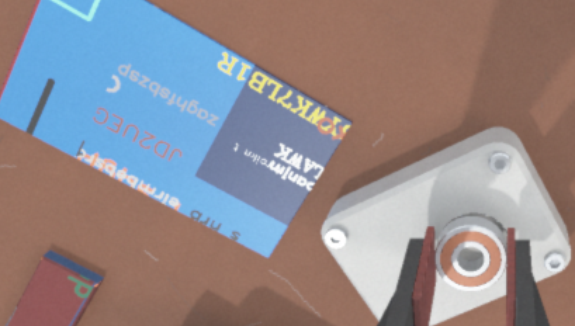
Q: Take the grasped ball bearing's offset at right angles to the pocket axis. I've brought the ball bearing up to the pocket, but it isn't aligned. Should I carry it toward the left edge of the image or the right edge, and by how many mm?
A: The right edge, 1 mm
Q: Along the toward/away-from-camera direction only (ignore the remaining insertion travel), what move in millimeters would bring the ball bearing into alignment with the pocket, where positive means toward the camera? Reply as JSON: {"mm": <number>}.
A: {"mm": -2}
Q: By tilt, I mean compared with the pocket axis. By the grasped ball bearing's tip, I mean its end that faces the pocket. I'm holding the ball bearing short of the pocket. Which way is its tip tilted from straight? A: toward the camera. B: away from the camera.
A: B
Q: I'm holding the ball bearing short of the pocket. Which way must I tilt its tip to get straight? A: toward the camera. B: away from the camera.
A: A
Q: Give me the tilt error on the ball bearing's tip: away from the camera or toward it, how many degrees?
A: Away from the camera, 7°
